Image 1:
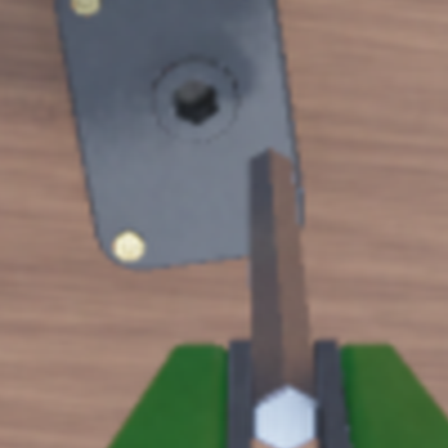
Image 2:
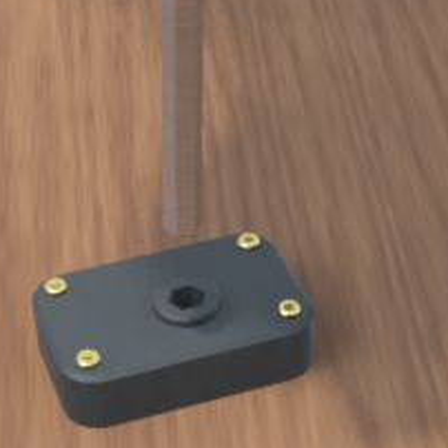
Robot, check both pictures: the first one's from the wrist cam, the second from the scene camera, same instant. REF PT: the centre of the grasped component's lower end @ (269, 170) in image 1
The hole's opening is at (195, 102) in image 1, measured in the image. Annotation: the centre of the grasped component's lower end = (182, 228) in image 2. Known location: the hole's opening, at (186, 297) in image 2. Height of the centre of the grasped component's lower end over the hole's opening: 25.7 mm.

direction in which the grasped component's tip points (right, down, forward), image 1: [0.00, -0.21, 0.98]
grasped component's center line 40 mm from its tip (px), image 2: (182, 36)
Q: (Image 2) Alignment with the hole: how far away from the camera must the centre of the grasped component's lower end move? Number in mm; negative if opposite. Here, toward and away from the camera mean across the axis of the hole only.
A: 11.2
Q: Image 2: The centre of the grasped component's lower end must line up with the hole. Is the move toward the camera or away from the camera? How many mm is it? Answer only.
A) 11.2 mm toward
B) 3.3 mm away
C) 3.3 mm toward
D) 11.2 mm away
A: D
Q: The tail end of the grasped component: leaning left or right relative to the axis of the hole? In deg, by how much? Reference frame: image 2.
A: right, 2°
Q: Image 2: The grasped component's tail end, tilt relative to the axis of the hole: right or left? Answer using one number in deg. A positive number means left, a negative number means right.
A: -2
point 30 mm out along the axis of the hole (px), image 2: (180, 173)
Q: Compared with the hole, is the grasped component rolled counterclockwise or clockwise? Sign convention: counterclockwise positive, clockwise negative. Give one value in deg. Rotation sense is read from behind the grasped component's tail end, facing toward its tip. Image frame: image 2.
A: -8
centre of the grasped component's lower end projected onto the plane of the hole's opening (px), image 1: (266, 113)
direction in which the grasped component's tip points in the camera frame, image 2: [-0.04, 0.75, 0.66]
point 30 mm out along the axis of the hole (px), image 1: (189, 169)
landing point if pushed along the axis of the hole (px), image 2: (188, 334)
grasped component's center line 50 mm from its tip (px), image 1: (278, 310)
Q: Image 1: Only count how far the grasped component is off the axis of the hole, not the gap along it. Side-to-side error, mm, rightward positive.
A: 11.1 mm
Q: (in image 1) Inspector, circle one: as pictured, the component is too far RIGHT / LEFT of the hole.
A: Right
